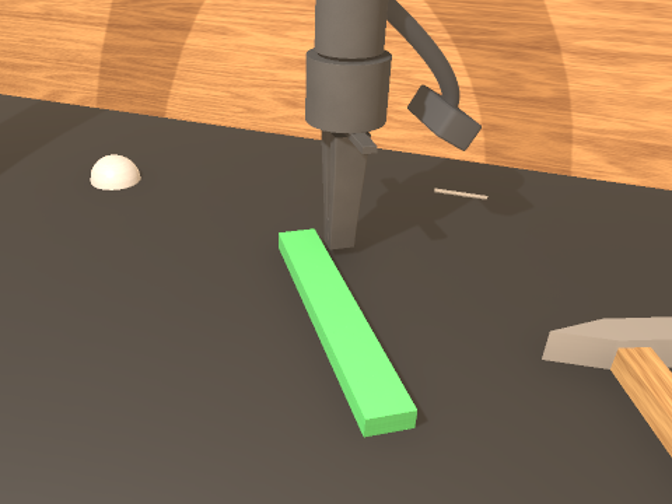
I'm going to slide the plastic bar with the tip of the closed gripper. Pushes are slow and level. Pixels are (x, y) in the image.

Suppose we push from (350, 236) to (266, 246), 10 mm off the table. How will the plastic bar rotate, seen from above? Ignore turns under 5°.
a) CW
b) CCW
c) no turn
b
